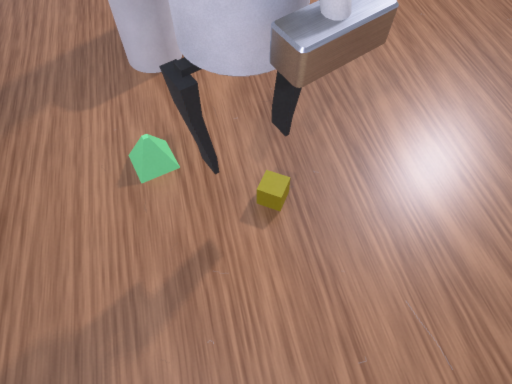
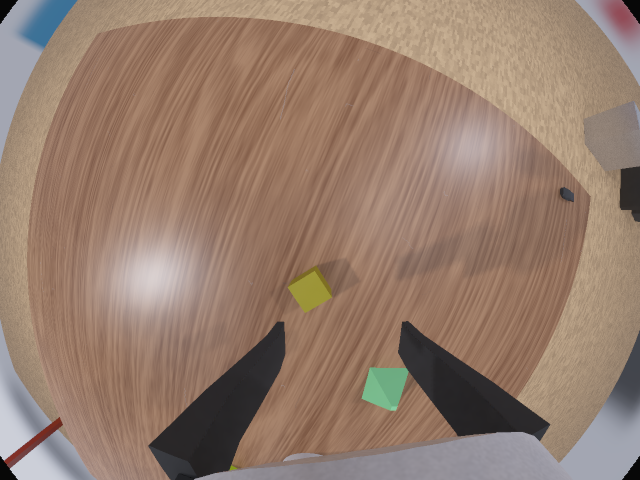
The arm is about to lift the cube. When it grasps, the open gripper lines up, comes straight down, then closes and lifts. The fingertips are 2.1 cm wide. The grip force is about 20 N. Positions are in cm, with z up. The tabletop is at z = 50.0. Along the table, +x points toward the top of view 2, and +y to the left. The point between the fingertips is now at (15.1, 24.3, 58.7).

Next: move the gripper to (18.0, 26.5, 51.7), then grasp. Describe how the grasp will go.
It slips out as the fingers close.

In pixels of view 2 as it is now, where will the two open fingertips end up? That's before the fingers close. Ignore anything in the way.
(272, 266) and (352, 267)

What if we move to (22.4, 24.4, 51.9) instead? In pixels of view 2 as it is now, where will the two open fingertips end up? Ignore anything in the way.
(295, 211) and (378, 212)

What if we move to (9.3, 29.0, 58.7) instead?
(224, 401) and (319, 411)

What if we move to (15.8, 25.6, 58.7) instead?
(261, 325) and (378, 327)

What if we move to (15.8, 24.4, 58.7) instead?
(283, 327) and (400, 327)
